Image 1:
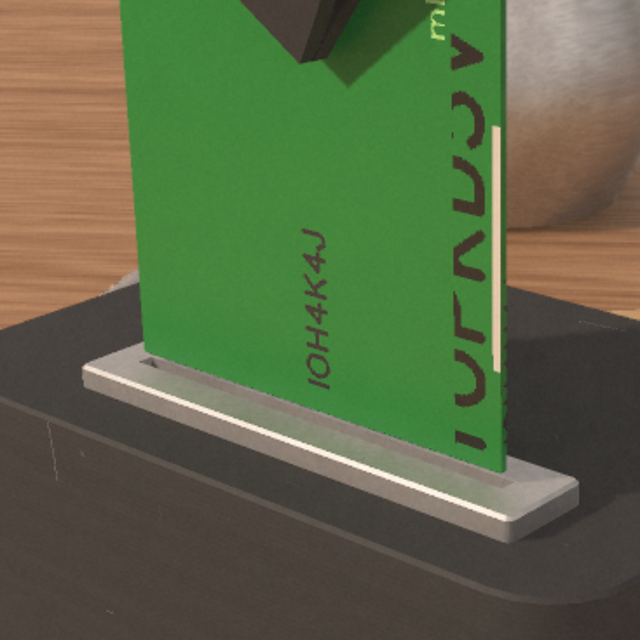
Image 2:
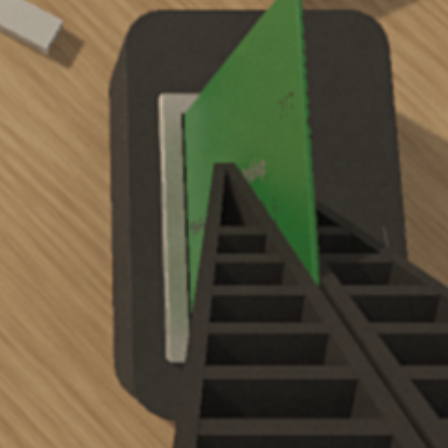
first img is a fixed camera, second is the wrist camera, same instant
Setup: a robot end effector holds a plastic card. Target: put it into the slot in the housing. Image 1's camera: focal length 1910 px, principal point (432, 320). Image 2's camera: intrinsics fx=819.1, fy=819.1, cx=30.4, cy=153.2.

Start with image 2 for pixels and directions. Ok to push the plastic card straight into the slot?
Yes. It's lined up and straight, so slide it straight in.
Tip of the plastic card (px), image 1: (311, 407)
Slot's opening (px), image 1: (312, 417)
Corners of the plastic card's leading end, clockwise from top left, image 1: (152, 355), (158, 353), (495, 468), (490, 471)
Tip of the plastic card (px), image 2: (189, 223)
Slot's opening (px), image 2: (189, 223)
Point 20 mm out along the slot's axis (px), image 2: (206, 214)
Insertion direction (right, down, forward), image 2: [0.00, 0.18, 0.98]
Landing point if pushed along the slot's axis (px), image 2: (189, 223)
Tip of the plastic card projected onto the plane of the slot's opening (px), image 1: (311, 417)
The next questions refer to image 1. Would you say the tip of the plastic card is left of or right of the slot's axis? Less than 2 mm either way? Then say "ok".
ok
